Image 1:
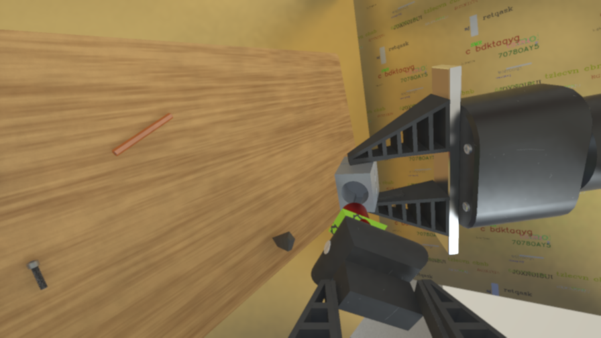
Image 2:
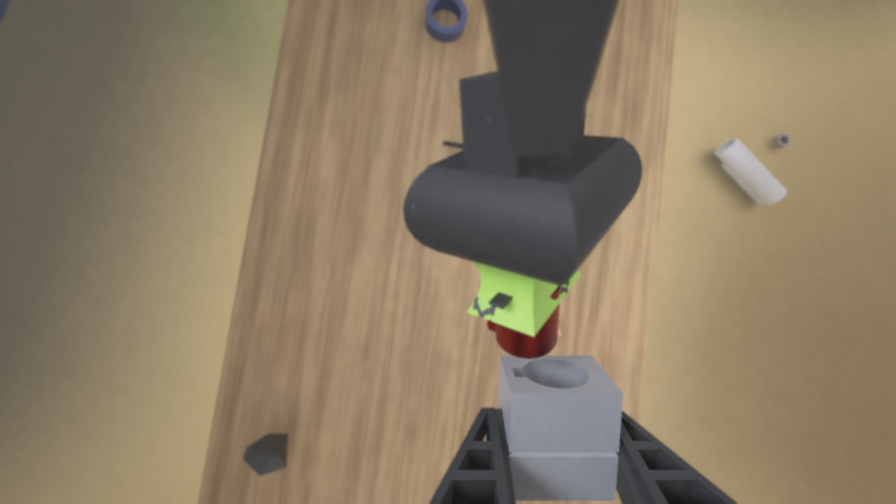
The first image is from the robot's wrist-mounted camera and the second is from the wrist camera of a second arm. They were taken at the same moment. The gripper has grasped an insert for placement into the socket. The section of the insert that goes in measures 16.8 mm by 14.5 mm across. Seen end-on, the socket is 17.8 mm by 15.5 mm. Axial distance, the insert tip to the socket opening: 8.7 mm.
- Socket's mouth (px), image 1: (354, 193)
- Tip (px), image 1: (353, 212)
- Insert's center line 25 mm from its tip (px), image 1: (362, 244)
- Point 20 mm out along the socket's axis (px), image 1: (347, 213)
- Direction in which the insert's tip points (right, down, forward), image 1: [0.01, -0.45, 0.89]
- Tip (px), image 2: (526, 338)
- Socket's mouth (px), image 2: (555, 372)
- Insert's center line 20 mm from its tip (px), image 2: (527, 266)
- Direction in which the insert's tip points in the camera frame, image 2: [0.07, 0.88, 0.48]
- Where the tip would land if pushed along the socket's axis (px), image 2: (524, 372)
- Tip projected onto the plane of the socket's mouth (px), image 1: (356, 204)

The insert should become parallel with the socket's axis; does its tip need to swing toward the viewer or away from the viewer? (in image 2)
Toward

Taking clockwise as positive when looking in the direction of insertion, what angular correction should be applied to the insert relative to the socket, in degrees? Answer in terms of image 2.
-36°

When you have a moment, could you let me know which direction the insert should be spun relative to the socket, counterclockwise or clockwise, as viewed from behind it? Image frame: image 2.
Counterclockwise

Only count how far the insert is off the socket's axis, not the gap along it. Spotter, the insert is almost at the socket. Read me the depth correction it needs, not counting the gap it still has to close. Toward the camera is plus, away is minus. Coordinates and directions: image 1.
+6.8 mm

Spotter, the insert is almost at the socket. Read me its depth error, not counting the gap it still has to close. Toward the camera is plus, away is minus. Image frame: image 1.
-6.8 mm
